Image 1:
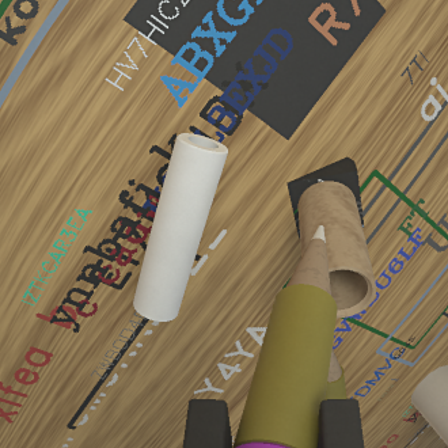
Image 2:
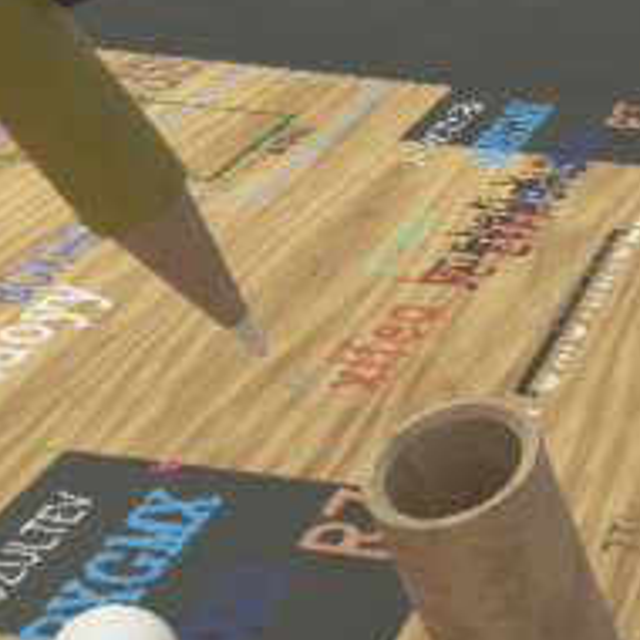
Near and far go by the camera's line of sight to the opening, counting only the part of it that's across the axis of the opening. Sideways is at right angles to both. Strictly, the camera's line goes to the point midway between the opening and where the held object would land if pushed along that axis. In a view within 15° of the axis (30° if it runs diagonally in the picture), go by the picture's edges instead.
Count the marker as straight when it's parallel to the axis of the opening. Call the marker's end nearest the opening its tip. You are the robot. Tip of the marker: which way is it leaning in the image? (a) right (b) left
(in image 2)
a
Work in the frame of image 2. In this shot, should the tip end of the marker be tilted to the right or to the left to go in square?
It should be tilted to the left.
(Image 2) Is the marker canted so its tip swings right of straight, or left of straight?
Right
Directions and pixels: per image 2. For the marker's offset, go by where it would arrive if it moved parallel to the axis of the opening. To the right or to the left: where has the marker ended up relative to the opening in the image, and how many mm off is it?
To the left, 20.7 mm
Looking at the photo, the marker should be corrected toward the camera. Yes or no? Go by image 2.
Yes
